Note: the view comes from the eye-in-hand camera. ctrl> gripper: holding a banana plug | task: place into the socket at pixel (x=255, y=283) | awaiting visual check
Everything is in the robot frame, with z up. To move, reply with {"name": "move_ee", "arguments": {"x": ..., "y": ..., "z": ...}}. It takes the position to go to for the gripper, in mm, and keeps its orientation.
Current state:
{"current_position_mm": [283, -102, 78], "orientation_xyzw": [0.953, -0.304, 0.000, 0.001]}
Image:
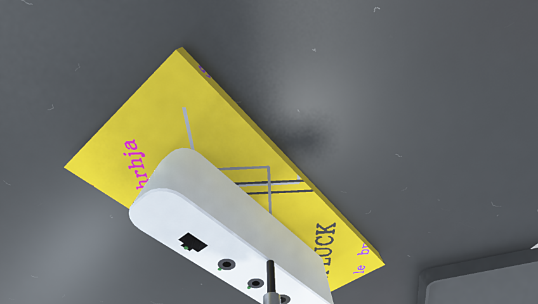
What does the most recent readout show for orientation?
[0.953, -0.304, 0.000, 0.001]
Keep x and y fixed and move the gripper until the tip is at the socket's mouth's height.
{"name": "move_ee", "arguments": {"x": 283, "y": -102, "z": 78}}
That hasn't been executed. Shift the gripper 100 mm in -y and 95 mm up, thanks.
{"name": "move_ee", "arguments": {"x": 283, "y": -202, "z": 173}}
